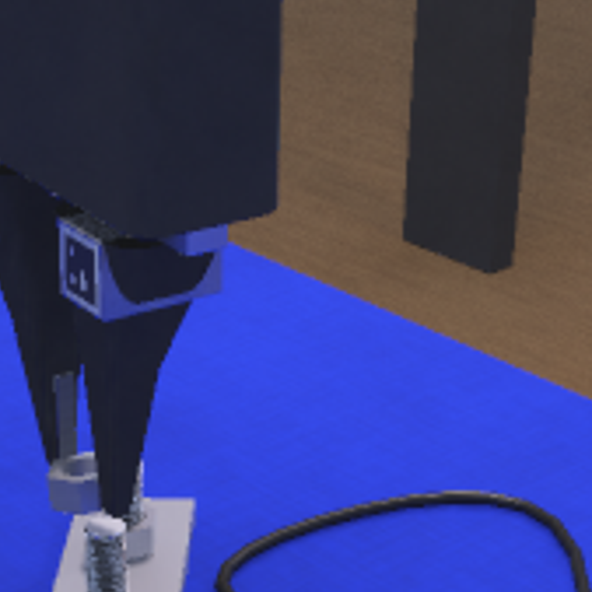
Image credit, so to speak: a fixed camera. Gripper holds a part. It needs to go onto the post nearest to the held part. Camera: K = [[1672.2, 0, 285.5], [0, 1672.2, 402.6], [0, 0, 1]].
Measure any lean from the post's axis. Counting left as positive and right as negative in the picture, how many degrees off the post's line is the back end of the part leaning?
6°
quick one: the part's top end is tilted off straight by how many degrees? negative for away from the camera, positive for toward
-7°
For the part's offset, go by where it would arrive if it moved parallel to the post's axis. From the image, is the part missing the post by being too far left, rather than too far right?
Yes
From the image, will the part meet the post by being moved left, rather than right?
No
